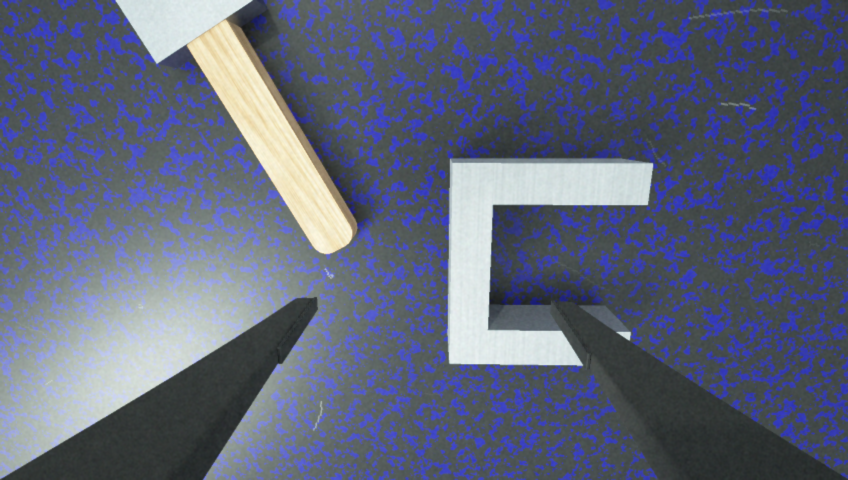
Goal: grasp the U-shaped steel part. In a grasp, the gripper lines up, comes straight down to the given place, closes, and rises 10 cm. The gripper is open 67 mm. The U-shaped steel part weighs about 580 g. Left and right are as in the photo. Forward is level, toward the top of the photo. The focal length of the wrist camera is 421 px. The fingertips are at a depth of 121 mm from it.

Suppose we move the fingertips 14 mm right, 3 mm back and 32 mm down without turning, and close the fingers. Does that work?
No.

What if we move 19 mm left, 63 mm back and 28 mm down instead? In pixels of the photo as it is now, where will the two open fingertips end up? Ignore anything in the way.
(300, 422) and (471, 425)

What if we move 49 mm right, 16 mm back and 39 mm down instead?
(474, 302) and (650, 305)
